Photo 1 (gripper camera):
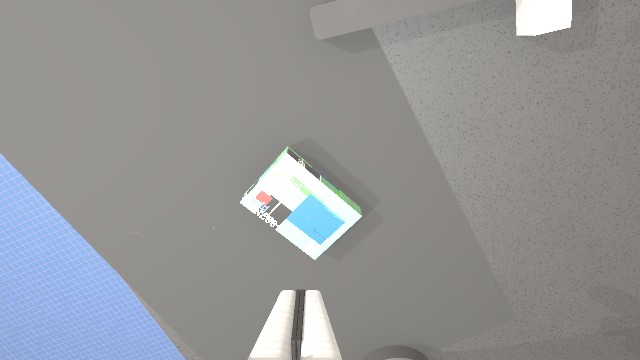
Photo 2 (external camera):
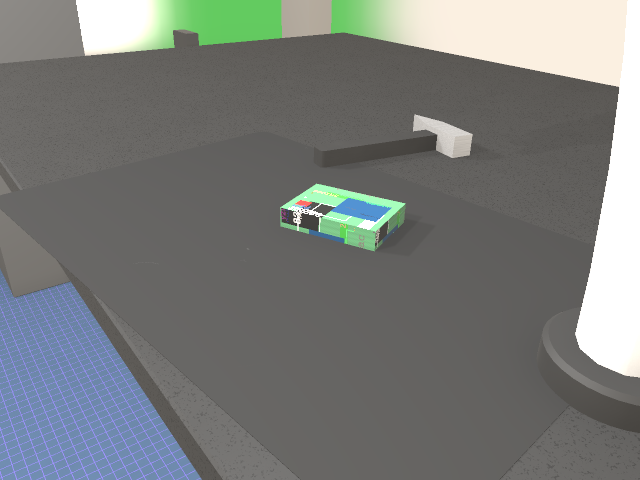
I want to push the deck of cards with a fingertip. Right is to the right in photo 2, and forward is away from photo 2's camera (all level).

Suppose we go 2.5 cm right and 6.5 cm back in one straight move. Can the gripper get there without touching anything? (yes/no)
yes
